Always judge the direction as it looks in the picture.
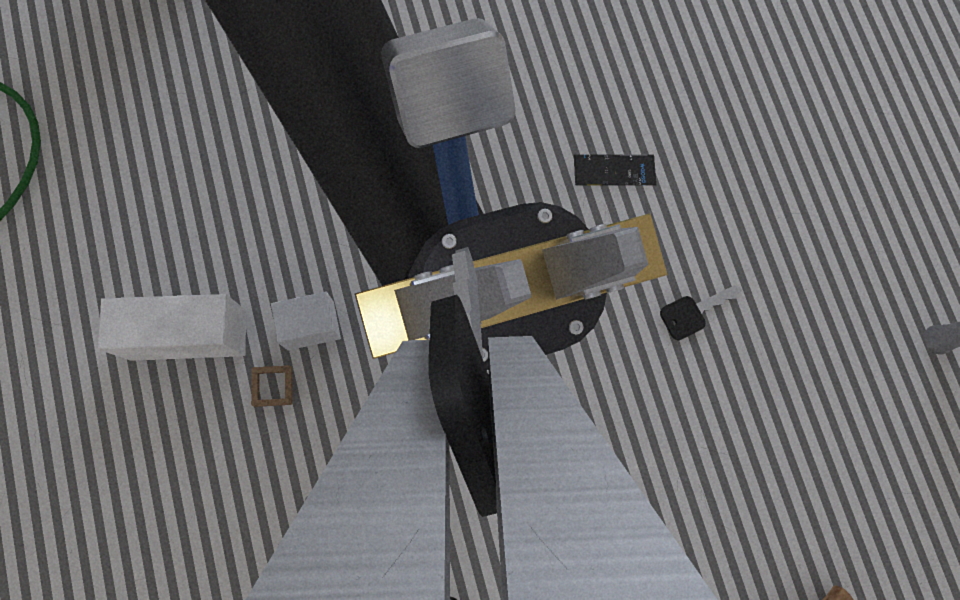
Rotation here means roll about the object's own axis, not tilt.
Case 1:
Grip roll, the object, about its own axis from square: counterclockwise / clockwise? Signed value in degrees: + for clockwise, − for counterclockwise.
-15
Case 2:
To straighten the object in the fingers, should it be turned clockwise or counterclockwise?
clockwise
